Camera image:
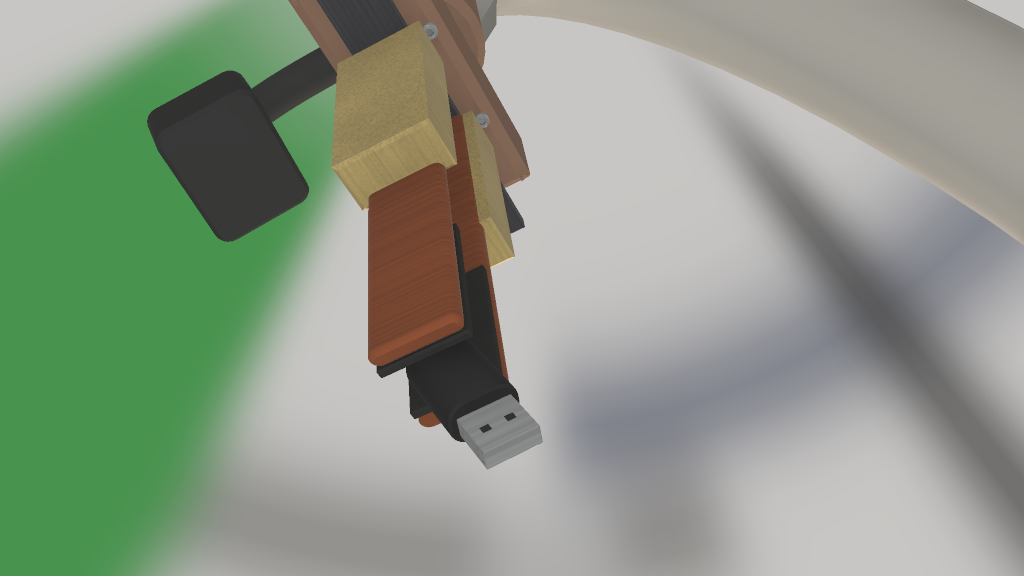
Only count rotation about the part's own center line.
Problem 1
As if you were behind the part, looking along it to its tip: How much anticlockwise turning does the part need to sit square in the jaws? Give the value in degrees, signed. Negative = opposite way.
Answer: -17.9
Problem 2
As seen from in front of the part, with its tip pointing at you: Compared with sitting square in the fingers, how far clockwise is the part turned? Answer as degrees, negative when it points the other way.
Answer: +17.9
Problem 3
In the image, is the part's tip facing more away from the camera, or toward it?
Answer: toward
